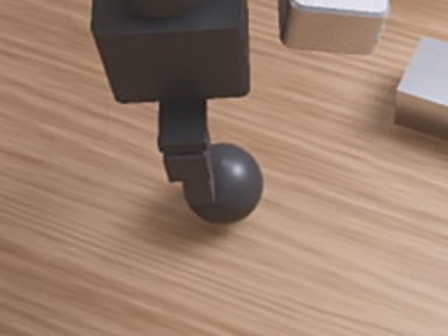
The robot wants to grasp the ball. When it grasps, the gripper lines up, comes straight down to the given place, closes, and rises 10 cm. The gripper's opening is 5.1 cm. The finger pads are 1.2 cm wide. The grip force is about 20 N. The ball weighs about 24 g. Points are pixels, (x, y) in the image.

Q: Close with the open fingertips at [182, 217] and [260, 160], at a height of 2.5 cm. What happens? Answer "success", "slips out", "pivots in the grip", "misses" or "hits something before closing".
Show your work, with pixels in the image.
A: Way in: clear.
The fingers overlap it by 1.7 cm from their tips.
Width at the pads: 4.0 cm
Once gripped, the pads press on it about 10° from head-on.
Weight: about 24 g
Center of mass: [222, 183], 0.5 cm horizontally from the middle of where it's gripped
The pads can hold that.
Answer: success
